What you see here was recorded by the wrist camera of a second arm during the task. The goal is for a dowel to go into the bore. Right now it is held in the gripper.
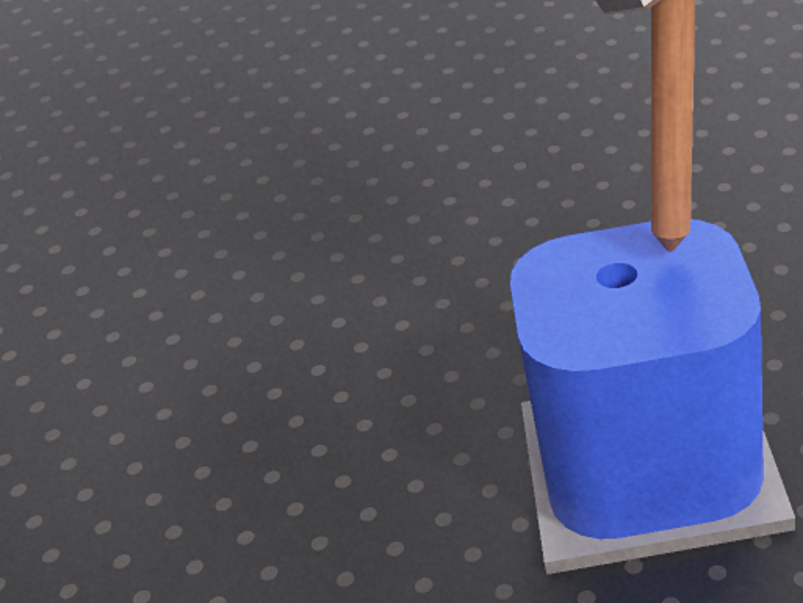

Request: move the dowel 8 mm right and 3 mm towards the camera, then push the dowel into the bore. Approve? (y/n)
No. That move goes the wrong way. Tilt the dowel's back end 5 degrees left and 6 degrees towards the camera, pivoting on its leading end. Move the dowel 8 mm left and 3 mm towards the camera. Then guide it straight in.
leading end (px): (670, 249)
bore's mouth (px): (616, 275)
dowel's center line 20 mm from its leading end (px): (671, 118)
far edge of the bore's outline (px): (615, 263)
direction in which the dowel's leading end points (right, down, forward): [0.03, 0.82, 0.57]
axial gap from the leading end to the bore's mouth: 1 mm
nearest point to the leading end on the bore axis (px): (615, 267)
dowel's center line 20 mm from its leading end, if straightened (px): (660, 126)
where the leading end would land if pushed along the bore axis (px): (671, 258)
